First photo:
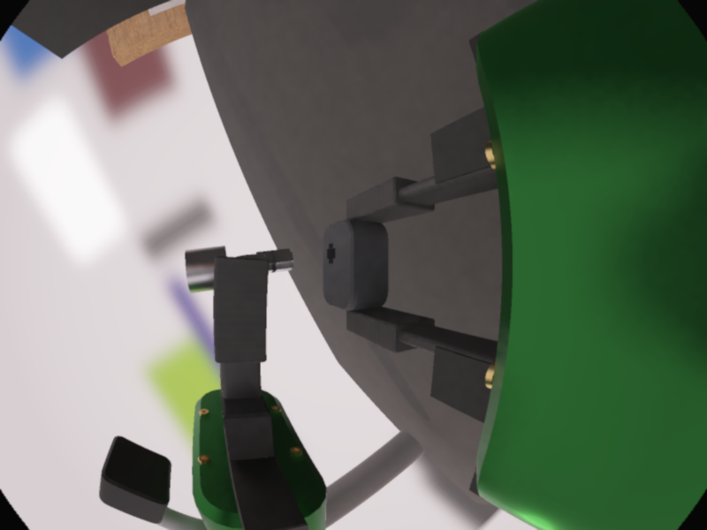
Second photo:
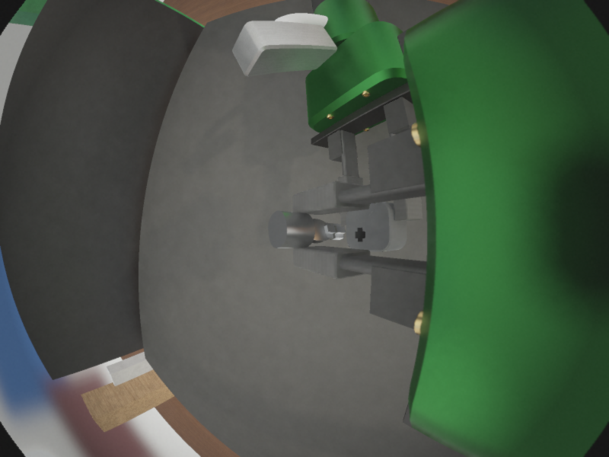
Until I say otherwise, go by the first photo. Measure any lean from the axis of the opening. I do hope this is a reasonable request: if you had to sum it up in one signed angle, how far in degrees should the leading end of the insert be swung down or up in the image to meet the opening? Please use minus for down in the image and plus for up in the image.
-6.6°

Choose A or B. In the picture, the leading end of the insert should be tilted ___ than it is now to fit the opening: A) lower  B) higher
A

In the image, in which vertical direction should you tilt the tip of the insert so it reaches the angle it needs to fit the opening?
Down

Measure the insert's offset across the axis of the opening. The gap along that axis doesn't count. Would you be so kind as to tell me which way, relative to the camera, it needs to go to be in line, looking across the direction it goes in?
Away from the camera

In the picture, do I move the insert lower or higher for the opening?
Move it higher in the picture.

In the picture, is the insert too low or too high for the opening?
It's too low in the picture.

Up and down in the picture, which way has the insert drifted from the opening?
Down

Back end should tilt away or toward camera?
away

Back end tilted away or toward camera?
toward
